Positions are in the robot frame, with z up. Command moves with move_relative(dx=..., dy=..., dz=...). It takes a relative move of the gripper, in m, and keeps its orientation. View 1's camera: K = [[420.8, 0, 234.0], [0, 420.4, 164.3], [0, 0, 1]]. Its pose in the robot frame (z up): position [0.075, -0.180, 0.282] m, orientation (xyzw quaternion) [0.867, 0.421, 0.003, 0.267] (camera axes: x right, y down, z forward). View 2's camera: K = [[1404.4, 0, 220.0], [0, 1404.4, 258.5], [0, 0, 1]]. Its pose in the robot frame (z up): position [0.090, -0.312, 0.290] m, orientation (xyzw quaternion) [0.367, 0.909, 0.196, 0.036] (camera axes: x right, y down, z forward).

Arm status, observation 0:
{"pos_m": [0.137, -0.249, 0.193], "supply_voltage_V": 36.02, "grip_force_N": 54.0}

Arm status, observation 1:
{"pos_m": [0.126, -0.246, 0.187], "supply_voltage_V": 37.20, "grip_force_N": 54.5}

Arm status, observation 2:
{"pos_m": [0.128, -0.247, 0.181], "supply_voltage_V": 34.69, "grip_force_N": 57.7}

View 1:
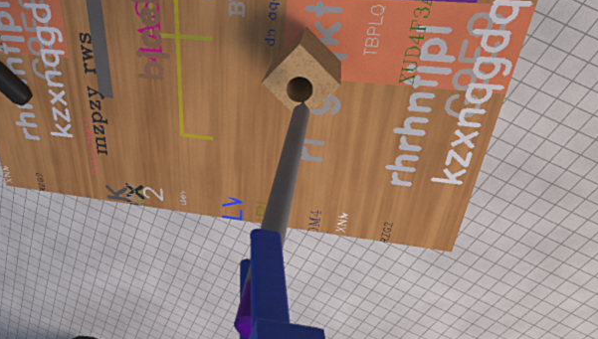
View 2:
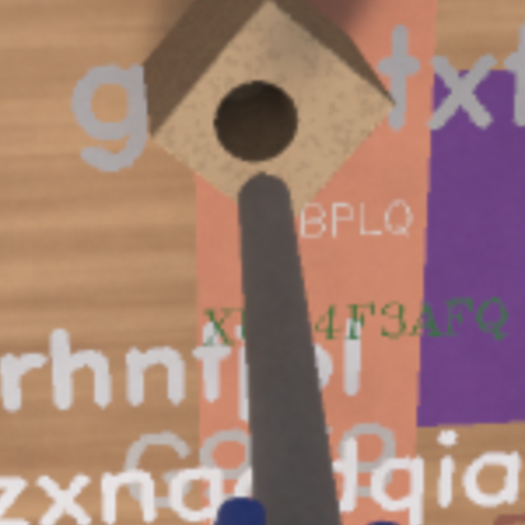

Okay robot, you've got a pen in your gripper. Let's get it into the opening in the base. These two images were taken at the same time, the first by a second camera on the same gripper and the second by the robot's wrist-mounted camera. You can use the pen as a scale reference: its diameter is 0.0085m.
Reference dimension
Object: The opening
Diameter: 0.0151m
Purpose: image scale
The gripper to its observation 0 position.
move_relative(dx=0.009, dy=-0.002, dz=0.012)
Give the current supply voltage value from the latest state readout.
34.69 V
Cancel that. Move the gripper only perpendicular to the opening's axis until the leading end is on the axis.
move_relative(dx=-0.003, dy=-0.002, dz=0.000)
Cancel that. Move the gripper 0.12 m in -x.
move_relative(dx=-0.120, dy=0.000, dz=0.000)
